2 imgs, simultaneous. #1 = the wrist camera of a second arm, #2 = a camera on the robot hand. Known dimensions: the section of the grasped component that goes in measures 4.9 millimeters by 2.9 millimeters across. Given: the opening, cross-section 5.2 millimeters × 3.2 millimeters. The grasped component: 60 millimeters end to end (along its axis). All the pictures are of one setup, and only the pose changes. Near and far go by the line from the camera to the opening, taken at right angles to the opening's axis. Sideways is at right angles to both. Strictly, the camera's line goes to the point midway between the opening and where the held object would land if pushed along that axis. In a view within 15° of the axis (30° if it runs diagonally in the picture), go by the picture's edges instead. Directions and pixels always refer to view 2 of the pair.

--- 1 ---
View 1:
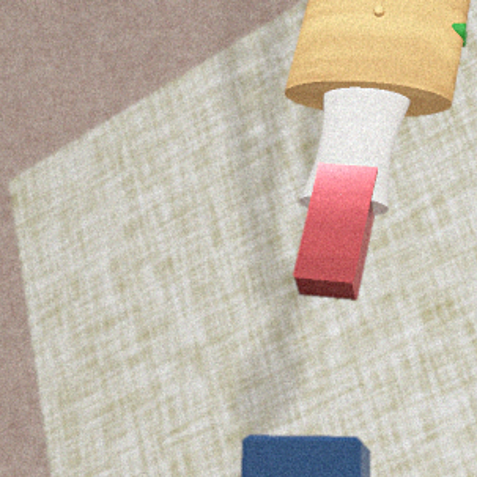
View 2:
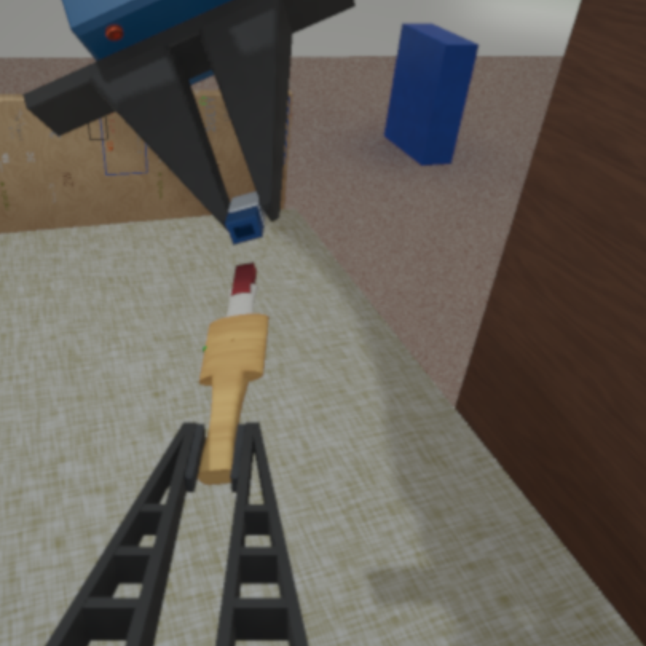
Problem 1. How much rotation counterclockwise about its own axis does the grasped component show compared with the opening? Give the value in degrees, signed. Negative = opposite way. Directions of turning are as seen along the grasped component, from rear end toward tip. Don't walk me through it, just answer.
-1
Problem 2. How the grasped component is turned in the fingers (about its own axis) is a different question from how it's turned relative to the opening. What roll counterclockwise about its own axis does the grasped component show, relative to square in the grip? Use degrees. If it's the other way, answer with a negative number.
15
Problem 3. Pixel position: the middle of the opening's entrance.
(244, 231)

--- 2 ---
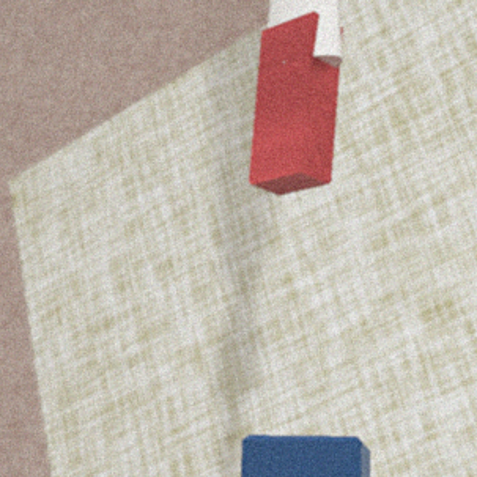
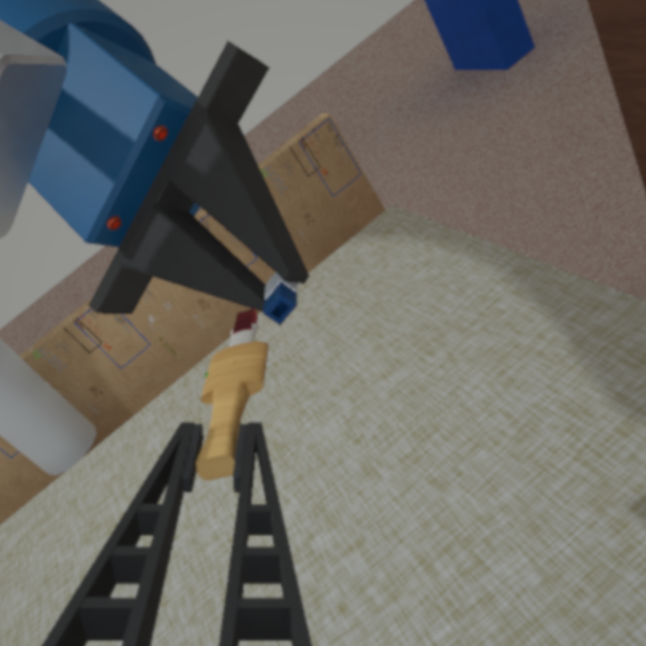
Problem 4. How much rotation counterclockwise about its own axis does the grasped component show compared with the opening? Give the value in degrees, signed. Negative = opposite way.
-35
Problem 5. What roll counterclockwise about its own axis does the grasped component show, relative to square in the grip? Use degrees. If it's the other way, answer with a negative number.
18
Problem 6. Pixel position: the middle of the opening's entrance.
(280, 310)

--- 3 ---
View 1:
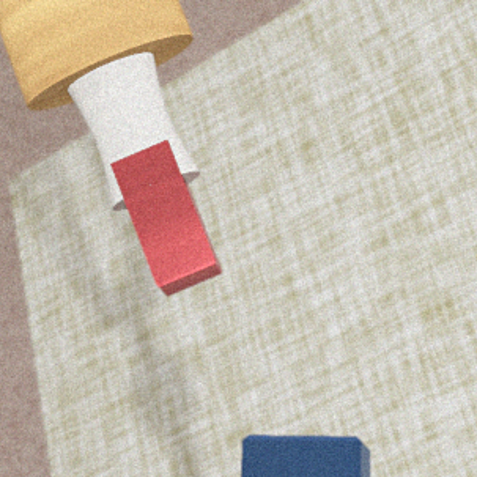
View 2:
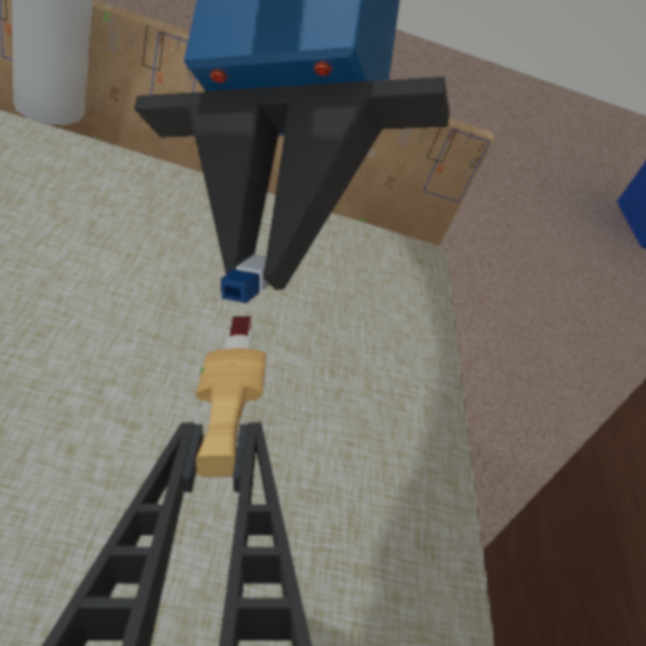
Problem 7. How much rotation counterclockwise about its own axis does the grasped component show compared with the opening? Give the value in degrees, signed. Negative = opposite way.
2
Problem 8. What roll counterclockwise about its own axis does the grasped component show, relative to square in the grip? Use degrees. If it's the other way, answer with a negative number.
2
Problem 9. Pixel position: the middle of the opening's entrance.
(232, 291)

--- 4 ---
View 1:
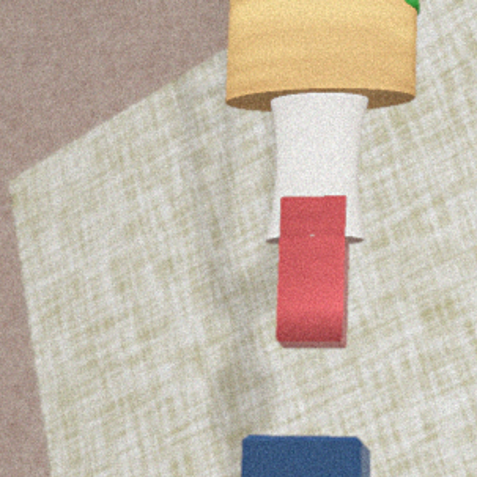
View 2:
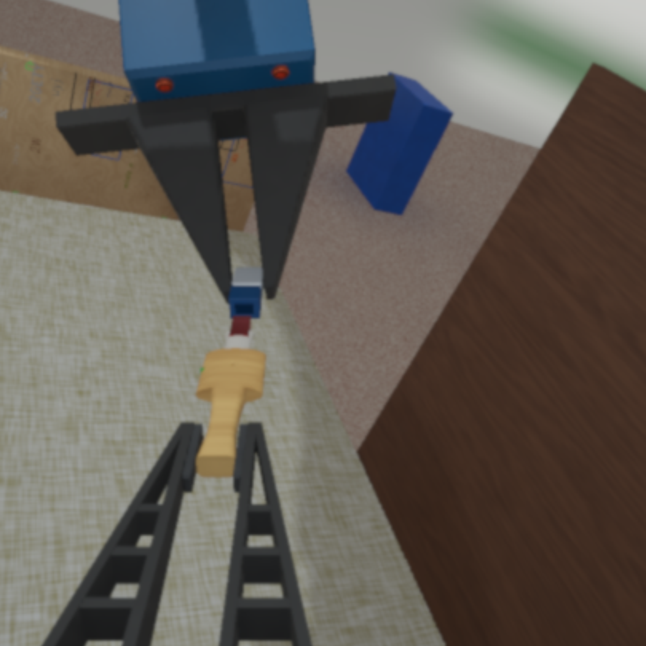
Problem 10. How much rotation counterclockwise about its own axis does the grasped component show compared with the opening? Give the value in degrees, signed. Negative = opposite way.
0
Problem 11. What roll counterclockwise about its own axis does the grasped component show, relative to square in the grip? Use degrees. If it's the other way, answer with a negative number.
0
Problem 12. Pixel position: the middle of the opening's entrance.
(244, 309)

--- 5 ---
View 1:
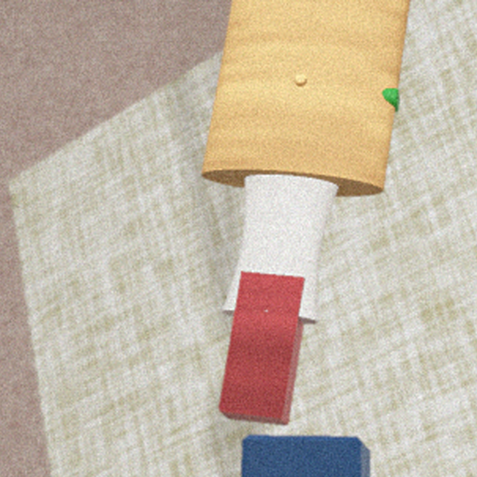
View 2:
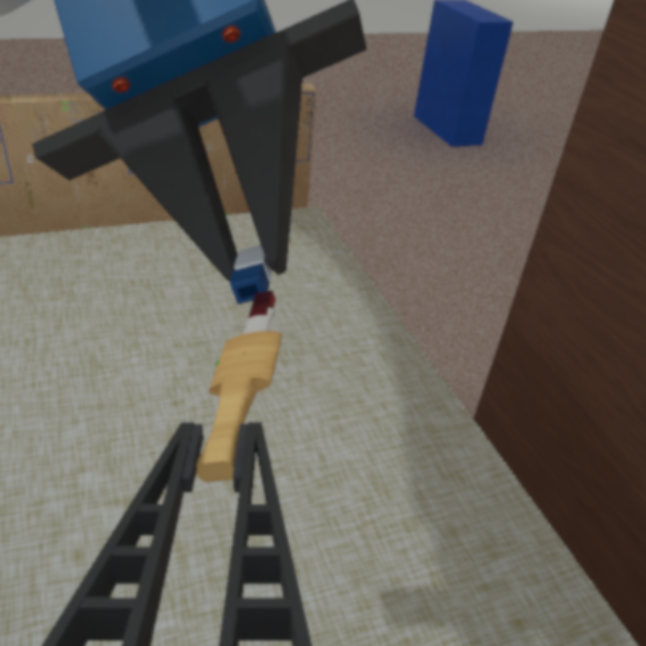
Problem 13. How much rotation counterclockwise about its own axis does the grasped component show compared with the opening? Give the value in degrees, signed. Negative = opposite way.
0
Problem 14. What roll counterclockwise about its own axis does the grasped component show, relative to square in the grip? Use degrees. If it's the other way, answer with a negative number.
17
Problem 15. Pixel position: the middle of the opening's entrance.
(248, 291)

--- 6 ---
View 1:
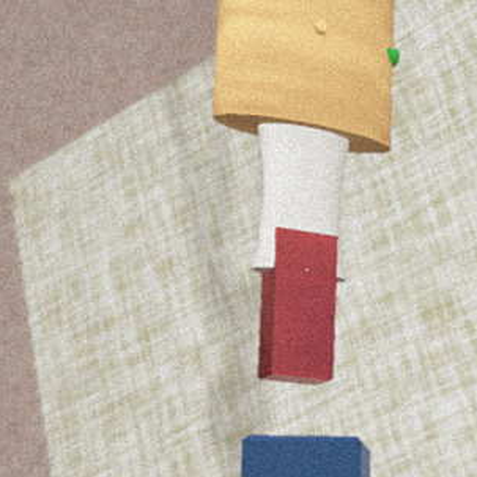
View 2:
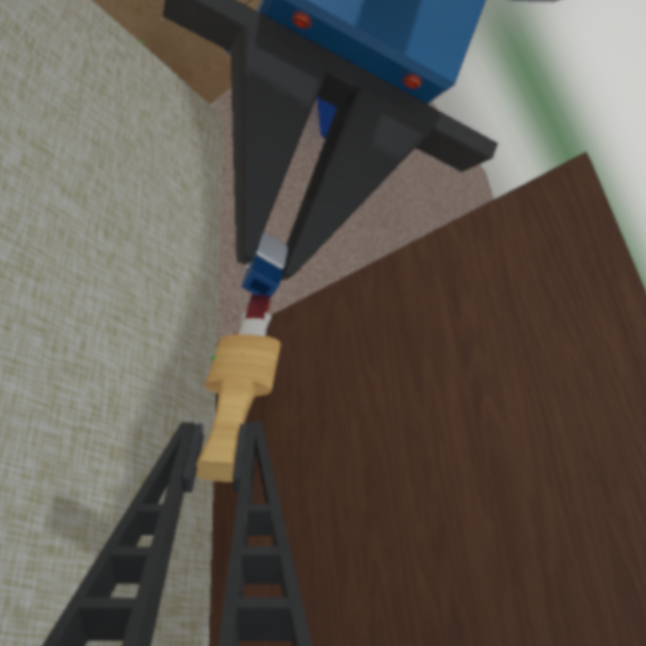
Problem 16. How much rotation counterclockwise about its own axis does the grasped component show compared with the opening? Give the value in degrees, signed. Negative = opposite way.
32
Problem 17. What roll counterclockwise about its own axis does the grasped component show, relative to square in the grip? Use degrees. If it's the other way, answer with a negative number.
0
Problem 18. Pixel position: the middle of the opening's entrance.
(259, 287)
